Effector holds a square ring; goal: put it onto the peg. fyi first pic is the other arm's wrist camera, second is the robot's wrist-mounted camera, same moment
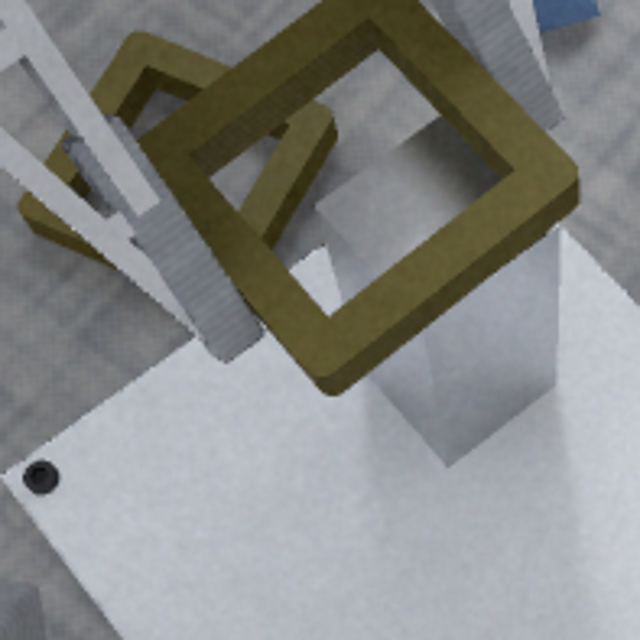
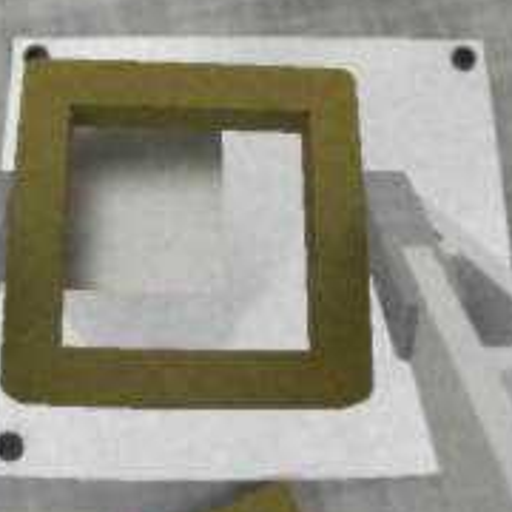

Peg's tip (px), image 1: [437, 214]
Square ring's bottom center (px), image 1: [359, 189]
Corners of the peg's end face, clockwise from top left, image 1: [314, 205], [450, 107], [561, 224], [422, 327]
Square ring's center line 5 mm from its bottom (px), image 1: [352, 170]
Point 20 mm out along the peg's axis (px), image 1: [425, 130]
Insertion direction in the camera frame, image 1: [0.01, 0.30, 0.95]
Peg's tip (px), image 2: [133, 204]
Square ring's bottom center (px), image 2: [186, 239]
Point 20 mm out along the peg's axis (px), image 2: [119, 148]
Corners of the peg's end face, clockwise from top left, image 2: [51, 123], [222, 122], [223, 291], [40, 289]
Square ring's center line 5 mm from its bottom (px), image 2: [188, 228]
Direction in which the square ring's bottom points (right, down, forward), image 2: [-0.08, 0.39, 0.92]
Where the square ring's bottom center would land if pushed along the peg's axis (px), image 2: [187, 252]
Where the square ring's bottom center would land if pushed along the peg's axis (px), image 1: [365, 212]
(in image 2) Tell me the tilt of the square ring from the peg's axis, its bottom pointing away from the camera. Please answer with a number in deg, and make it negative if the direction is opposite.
1
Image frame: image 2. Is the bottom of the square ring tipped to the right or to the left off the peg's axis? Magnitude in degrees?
Left, 4°
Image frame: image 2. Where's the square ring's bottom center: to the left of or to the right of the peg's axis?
Right
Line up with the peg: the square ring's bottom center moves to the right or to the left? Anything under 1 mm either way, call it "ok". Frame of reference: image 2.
Left
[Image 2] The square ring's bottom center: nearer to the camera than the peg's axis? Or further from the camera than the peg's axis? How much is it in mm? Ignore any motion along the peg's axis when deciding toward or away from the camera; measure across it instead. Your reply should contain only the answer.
Nearer, 8.0 mm
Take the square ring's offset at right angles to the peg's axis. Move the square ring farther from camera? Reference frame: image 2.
Yes
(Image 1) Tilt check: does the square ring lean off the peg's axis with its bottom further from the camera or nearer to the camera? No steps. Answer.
Further
